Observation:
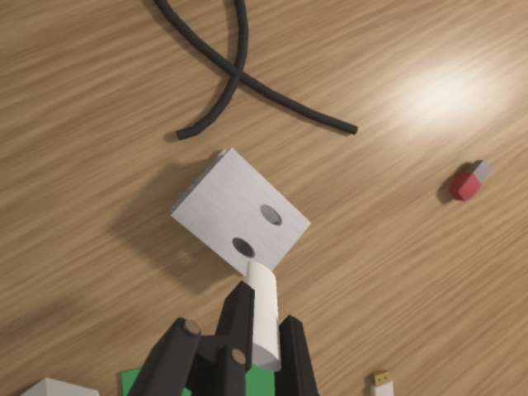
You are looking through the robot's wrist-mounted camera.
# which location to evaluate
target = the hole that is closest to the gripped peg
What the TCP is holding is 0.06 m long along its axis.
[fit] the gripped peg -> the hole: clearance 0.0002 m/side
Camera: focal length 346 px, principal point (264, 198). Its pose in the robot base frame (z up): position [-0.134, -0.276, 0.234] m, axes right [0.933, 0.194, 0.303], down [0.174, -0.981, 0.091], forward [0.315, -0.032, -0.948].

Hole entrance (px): (243, 248)
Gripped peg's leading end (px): (261, 271)
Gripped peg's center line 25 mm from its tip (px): (261, 299)
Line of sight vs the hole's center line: 20°
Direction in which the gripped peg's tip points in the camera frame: [0.00, -0.28, 0.96]
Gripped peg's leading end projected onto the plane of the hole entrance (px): (241, 252)
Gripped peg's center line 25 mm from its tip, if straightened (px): (278, 288)

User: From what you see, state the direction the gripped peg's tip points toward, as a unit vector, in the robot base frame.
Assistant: [0.25, 0.24, -0.94]

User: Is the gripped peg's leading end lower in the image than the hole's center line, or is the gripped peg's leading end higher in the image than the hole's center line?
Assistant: Lower

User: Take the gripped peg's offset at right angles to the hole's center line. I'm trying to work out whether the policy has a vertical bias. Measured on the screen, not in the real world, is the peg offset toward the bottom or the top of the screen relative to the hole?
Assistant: Bottom

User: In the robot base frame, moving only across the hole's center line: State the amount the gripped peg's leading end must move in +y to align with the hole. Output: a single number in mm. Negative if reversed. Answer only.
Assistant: 2.8

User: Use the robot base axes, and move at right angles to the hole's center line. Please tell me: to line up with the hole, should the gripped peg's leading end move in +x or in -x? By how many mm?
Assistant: 0.8 mm +x

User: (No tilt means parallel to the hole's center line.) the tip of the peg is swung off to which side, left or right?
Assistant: right

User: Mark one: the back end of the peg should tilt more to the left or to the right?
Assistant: right

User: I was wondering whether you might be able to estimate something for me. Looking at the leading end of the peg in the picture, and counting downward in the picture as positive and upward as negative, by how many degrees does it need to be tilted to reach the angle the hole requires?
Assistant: +11°

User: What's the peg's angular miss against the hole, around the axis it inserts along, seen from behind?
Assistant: 6 degrees counterclockwise

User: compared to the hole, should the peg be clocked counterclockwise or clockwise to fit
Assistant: clockwise
